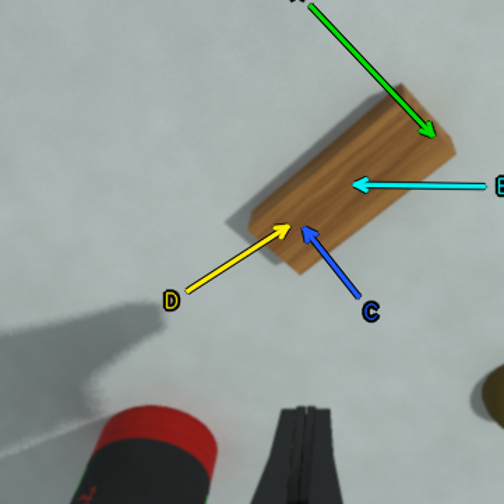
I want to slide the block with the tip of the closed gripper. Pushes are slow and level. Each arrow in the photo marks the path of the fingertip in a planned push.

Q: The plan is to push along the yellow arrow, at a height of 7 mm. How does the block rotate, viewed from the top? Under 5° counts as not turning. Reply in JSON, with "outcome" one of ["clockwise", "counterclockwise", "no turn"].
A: {"outcome": "no turn"}
